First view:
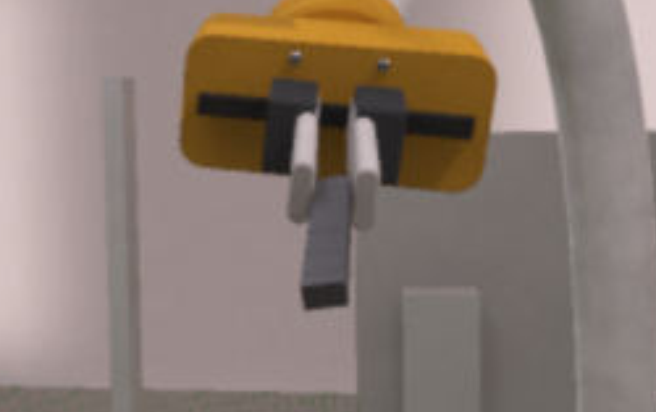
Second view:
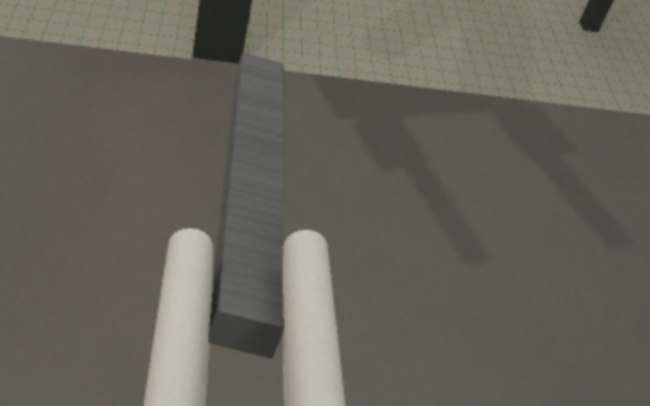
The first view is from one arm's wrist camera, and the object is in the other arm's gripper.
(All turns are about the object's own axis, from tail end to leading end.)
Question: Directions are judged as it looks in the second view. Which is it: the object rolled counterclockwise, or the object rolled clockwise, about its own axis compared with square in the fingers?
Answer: clockwise
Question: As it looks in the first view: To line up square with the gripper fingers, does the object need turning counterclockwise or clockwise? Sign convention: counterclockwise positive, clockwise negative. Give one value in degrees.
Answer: -16
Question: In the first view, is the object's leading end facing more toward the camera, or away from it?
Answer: toward
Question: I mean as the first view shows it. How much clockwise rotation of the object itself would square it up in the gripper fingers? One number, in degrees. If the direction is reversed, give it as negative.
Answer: 16
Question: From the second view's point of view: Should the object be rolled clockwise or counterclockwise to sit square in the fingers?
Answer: counterclockwise
